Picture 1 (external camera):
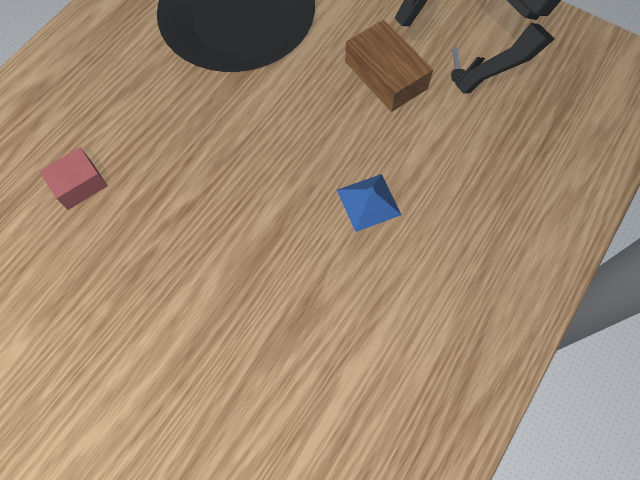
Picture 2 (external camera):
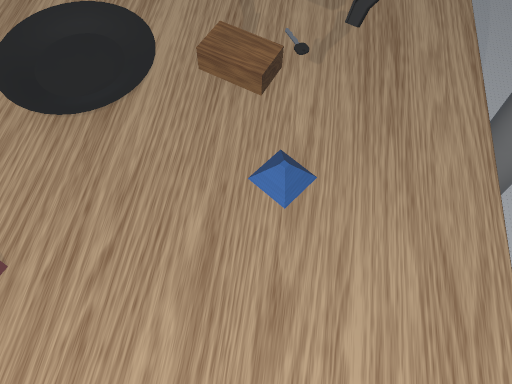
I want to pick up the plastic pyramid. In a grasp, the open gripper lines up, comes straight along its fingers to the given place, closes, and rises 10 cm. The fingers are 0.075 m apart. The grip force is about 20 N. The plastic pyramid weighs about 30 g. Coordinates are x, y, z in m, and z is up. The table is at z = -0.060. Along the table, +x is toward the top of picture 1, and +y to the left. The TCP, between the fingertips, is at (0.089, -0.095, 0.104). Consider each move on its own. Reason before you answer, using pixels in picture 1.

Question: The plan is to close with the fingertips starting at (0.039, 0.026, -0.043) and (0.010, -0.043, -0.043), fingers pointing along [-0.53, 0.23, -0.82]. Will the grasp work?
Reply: Open fingertips: (299, 183) and (363, 207)
Their height above the table: 0.017 m
Way in: a finger hits the plastic pyramid at (372, 193).
Answer: No

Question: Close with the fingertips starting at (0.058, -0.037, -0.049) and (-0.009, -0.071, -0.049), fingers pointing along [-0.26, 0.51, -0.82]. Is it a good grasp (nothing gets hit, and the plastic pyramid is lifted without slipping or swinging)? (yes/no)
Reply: Open fingertips: (356, 170) and (389, 225)
Their height above the table: 0.011 m
Way in: clear.
The fingers overlap it by 0.014 m from their tips.
They meet a corner or a slope.
That's too steep for friction to hold.
Answer: no

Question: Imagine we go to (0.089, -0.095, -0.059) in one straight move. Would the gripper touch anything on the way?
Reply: Path of the gripper's tip: (431, 54) to (405, 151)
Height above the table: 0.164 m to 0.001 m
After 0.144 m, a finger hits the block at (394, 93).
Answer: Yes.
